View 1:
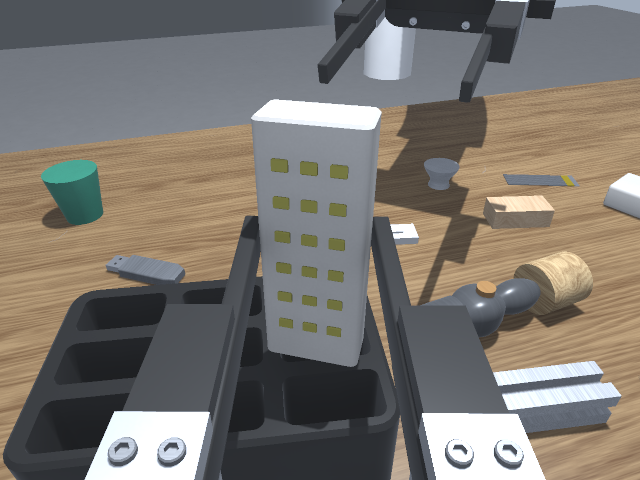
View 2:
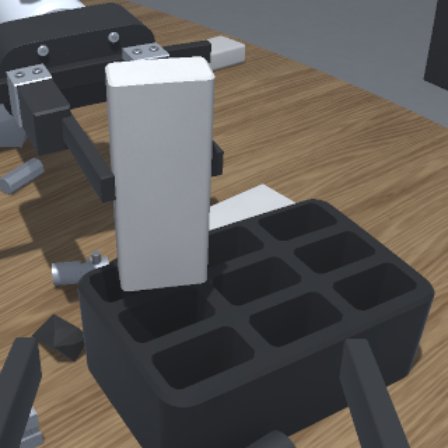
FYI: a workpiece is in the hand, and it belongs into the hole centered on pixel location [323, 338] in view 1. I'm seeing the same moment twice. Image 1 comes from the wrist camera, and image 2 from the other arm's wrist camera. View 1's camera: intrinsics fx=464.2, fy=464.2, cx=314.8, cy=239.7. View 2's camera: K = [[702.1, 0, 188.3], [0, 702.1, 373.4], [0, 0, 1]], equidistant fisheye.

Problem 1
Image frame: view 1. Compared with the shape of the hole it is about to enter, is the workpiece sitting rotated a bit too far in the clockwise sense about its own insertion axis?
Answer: Yes
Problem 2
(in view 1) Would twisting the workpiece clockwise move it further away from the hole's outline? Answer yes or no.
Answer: Yes
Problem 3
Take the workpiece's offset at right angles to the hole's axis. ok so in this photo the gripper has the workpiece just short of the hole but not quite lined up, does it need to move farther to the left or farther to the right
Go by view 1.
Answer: farther to the right
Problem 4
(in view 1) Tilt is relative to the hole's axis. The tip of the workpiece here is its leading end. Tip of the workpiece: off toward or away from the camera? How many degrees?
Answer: Toward, 3°
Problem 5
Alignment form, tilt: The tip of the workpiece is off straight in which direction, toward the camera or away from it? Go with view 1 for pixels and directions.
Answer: The tip is off straight by 3° toward the camera.
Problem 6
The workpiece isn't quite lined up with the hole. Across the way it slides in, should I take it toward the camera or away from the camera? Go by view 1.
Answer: away
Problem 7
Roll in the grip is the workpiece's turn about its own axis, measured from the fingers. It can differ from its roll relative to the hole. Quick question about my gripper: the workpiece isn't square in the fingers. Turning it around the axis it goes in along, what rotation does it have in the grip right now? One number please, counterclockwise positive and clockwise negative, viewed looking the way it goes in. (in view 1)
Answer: -14°
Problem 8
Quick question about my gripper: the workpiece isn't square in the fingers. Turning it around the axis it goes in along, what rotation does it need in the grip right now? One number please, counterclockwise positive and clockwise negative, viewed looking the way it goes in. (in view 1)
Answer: 14°
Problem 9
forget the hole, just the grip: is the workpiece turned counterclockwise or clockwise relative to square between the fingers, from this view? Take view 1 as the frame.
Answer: clockwise
